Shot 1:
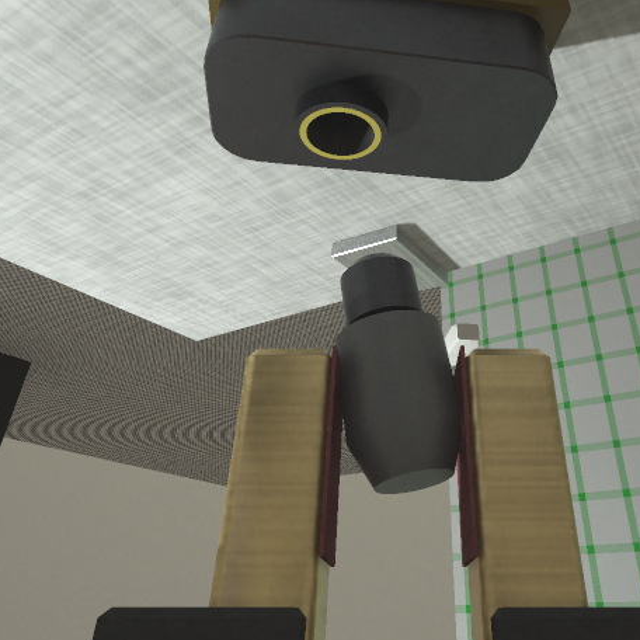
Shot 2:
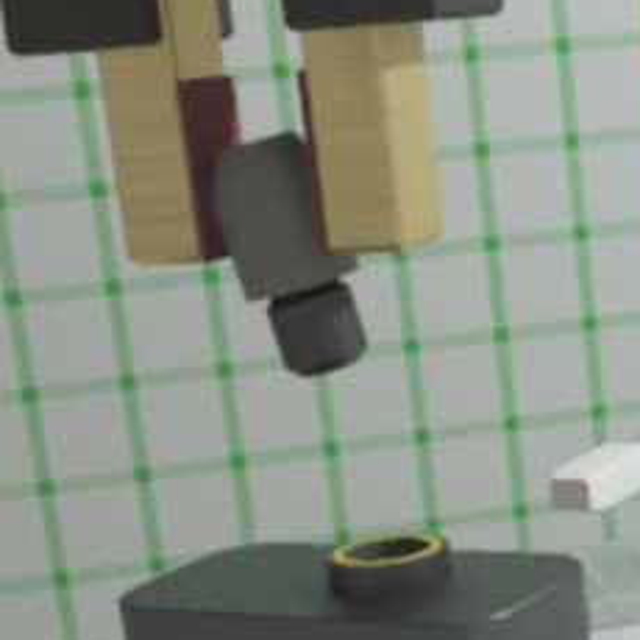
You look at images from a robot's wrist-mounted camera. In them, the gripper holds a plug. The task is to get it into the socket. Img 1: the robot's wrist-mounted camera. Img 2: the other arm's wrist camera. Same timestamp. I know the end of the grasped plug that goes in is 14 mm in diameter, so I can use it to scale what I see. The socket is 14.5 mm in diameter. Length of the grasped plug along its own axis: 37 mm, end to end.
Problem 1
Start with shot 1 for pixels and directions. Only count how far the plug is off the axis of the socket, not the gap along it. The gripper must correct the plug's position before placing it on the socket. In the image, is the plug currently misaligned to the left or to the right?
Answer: To the right
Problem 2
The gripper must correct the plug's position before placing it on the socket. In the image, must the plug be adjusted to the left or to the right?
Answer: To the left
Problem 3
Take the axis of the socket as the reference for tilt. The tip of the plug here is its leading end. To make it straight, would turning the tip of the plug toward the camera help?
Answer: Yes
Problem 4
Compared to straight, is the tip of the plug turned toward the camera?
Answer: No
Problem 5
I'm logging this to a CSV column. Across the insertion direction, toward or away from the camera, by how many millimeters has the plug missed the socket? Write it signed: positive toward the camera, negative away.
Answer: -4.0
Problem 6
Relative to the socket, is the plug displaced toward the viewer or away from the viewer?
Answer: Away from the viewer
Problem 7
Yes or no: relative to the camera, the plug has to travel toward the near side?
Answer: Yes
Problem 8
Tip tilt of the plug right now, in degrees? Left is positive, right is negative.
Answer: +10°
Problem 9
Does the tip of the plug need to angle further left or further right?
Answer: Further right
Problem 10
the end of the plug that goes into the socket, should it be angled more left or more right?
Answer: right
